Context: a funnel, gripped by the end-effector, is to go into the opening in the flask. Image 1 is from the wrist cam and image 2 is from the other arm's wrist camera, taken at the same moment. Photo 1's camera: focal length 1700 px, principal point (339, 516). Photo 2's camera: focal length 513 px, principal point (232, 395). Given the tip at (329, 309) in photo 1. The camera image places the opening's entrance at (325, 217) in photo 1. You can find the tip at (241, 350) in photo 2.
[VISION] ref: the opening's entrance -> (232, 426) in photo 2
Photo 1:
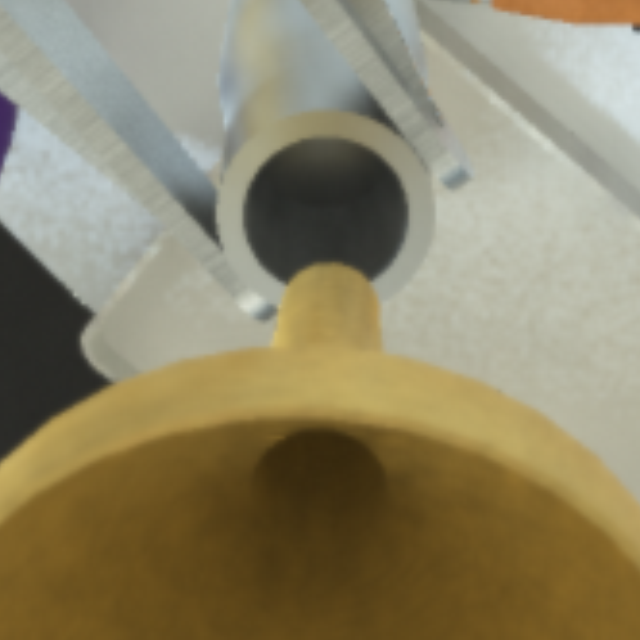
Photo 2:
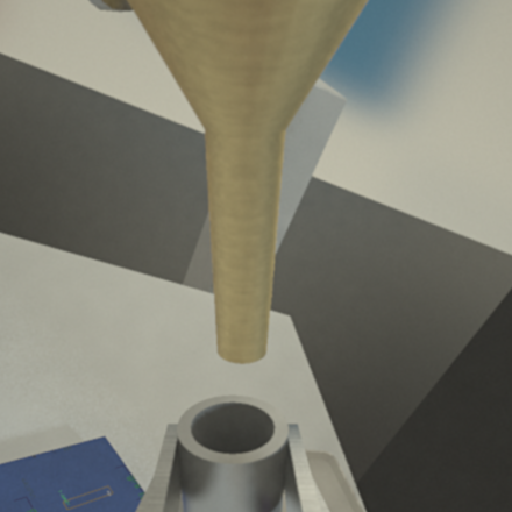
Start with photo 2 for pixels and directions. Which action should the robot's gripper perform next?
Tilt the funnel's tail end 3° away from the camera, pivoting on its tip. Move the funnel 3.5 mm toward the camera. Then push it straight in.
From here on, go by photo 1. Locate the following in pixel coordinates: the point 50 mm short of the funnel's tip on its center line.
(318, 506)
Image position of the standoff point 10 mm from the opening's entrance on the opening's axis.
(326, 246)
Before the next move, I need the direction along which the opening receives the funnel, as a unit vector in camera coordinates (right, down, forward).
[-0.01, -0.51, 0.86]
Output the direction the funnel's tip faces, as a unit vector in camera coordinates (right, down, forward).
[0.02, -0.47, 0.88]
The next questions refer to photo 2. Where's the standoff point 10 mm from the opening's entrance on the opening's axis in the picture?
(232, 393)
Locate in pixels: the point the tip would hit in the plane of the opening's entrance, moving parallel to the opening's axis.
(241, 418)
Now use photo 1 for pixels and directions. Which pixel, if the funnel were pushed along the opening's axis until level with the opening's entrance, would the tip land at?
(328, 247)
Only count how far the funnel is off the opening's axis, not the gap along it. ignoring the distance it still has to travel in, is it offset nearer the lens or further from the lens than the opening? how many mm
further from the lens, 4.1 mm
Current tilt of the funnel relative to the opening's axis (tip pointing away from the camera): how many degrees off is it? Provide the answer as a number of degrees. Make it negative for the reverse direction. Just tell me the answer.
2
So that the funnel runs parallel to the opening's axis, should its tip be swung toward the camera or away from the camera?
Toward
